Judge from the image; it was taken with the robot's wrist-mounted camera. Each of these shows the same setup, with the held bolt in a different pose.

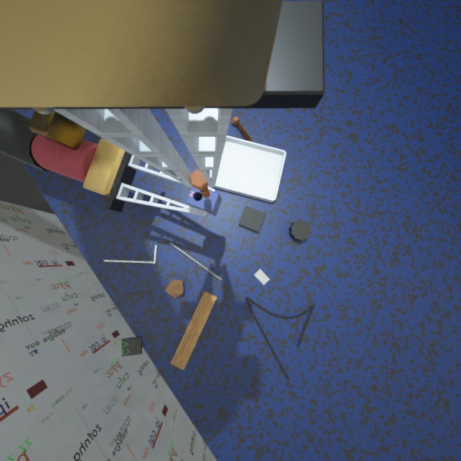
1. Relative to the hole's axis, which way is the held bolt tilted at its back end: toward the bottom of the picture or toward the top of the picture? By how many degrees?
up, 2 deg
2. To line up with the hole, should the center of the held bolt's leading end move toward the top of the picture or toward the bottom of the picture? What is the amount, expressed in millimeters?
up, 0.2 mm
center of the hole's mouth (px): (197, 196)
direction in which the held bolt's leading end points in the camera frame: [-0.02, 0.05, 1.00]
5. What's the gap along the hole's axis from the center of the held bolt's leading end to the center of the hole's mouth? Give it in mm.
Unclear from nearly end-on: about 1 to 24 mm. A side view would settle it.

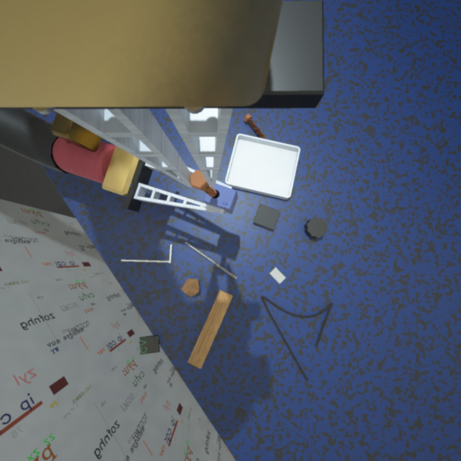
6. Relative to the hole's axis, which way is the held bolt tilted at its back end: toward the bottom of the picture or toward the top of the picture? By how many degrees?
0 deg
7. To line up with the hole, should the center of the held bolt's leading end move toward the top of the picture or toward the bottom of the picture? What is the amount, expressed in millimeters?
up, 1.2 mm
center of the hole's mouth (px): (215, 194)
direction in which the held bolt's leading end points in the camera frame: [0.10, 0.02, 0.99]
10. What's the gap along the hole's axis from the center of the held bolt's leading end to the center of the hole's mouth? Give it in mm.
Unclear from nearly end-on: about 0 to 23 mm. A side view would settle it.

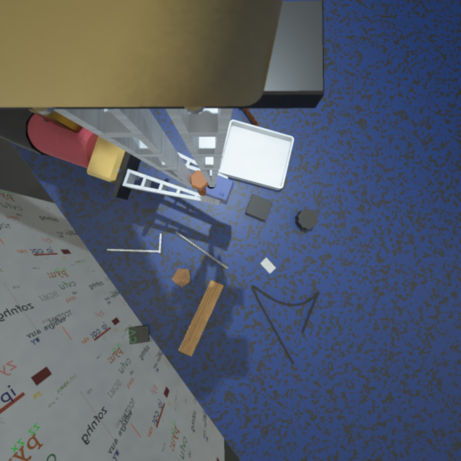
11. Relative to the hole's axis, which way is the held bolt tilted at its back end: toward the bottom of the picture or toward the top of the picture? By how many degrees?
up, 2 deg
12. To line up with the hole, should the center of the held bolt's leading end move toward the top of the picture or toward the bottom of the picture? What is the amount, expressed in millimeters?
up, 8.5 mm
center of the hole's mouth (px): (211, 184)
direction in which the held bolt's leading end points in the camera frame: [-0.10, 0.00, 0.99]
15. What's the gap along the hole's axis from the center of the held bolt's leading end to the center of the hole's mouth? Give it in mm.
Unclear from nearly end-on: about 0 to 15 mm. A side view would settle it.

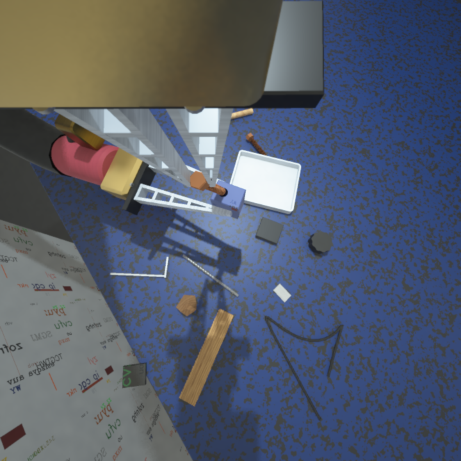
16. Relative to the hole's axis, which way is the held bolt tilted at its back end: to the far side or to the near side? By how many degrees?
near side, 8 deg
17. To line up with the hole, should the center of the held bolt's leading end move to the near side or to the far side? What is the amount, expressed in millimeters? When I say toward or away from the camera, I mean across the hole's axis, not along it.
near side, 0.9 mm
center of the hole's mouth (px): (223, 192)
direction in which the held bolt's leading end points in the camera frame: [0.30, -0.02, 0.96]
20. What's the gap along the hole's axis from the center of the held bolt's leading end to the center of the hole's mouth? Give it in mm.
Unclear at this size: about 0 to 13 mm. A closer look would help.

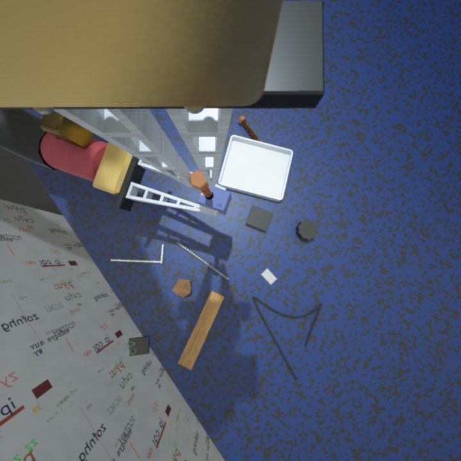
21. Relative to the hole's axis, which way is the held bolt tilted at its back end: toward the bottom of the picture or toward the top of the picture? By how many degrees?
0 deg
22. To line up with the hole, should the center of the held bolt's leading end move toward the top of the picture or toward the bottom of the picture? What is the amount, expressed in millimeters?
0.0 mm
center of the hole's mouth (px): (209, 195)
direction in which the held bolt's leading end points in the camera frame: [0.01, 0.02, 1.00]
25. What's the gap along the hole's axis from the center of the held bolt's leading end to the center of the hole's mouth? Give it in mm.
Unclear from nearly end-on: about 0 to 23 mm. A side view would settle it.
